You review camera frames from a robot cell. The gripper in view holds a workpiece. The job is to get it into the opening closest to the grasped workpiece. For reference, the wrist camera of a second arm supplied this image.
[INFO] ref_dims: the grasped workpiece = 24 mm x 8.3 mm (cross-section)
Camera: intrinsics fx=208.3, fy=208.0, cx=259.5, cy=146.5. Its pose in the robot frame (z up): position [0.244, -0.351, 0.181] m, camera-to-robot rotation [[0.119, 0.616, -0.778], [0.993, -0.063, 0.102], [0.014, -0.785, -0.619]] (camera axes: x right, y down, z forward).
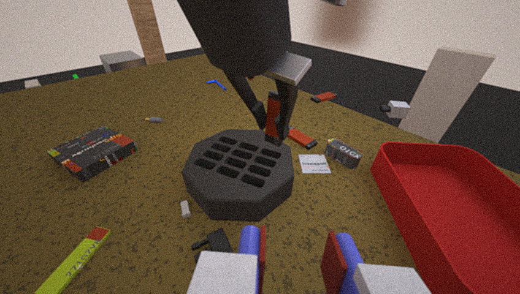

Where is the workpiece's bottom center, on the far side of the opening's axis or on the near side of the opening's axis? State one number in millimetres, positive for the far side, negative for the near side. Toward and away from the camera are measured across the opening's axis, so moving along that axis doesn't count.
3

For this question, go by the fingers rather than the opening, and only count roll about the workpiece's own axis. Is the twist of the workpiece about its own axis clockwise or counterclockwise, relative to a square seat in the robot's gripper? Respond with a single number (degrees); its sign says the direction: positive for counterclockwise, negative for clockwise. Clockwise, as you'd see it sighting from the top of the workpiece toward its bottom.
0

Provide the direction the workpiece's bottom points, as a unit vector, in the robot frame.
[0.07, -0.05, -1.00]

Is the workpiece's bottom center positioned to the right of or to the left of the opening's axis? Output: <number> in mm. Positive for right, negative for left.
3

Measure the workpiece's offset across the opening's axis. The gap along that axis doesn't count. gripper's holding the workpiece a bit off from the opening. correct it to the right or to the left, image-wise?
to the left

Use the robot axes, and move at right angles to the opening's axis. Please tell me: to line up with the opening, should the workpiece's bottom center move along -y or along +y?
-y

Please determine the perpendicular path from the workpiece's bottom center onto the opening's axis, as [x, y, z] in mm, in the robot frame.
[2.0, -3.1, 0.0]

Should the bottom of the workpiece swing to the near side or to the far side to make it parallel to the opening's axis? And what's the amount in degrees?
far side, 4°

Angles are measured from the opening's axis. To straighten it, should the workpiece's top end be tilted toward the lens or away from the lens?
Toward the lens, 4 degrees.

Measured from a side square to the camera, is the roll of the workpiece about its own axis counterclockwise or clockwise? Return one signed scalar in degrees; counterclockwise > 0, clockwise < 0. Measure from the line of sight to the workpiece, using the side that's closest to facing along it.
-31

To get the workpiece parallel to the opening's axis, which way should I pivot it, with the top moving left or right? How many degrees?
left, 2°

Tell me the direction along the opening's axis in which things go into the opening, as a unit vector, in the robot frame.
[0.00, 0.00, -1.00]

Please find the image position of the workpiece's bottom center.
(273, 142)

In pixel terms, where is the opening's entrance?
(270, 153)

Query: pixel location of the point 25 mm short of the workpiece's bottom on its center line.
(274, 126)

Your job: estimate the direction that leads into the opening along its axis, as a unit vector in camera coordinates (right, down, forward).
[-0.01, 0.78, 0.62]

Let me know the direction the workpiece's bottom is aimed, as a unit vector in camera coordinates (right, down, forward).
[-0.05, 0.83, 0.56]

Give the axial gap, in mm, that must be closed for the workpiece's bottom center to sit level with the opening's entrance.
17 mm

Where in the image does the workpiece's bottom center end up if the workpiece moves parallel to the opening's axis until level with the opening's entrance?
(272, 152)

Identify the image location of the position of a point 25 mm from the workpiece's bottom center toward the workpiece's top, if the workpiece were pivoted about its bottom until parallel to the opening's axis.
(274, 126)
